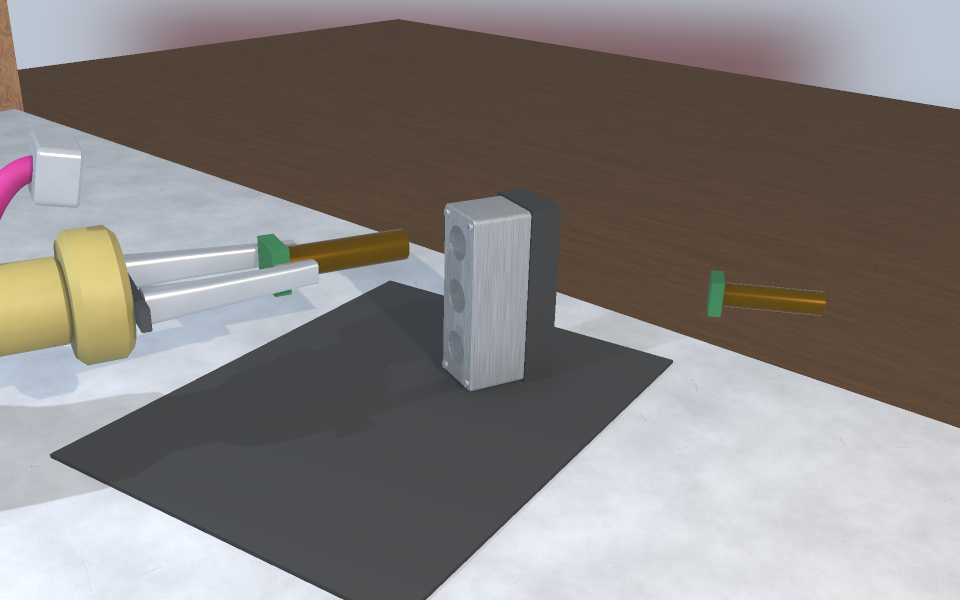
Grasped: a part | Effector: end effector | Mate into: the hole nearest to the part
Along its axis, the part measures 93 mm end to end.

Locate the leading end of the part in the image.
x=403, y=244
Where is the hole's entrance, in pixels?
x=457, y=243
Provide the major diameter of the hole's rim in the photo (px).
36 px
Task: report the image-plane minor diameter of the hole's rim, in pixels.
16 px
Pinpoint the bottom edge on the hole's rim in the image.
x=460, y=260
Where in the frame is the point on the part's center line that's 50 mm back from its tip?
x=331, y=255
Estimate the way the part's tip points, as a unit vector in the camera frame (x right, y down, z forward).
[0.88, -0.17, 0.45]
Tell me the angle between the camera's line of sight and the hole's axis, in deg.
64°
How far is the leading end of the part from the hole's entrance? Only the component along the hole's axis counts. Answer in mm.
42 mm
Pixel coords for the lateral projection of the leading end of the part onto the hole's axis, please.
x=401, y=252
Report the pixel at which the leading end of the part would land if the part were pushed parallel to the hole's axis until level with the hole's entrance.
x=459, y=235
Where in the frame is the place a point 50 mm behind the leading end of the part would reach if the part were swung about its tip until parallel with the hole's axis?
x=331, y=255
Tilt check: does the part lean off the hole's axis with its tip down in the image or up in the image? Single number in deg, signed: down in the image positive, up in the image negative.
0
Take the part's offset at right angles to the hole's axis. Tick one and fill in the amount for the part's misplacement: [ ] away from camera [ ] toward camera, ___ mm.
Toward camera, 5 mm
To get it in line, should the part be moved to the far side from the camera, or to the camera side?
To the far side from the camera, 5 mm.
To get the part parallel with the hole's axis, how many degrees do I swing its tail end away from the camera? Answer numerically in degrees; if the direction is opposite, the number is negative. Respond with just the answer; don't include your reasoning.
0
